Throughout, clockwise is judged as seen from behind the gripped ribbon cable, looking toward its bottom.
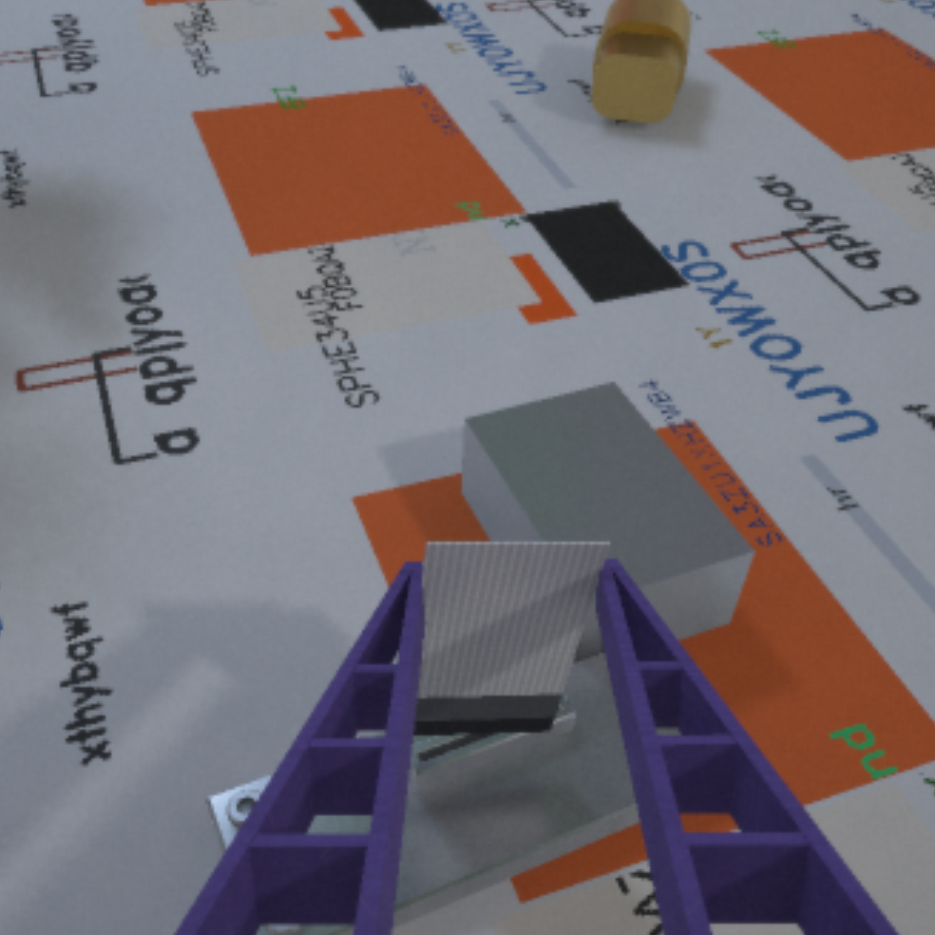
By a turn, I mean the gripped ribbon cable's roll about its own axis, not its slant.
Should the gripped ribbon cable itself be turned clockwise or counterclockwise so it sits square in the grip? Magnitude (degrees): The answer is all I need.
7.8° clockwise
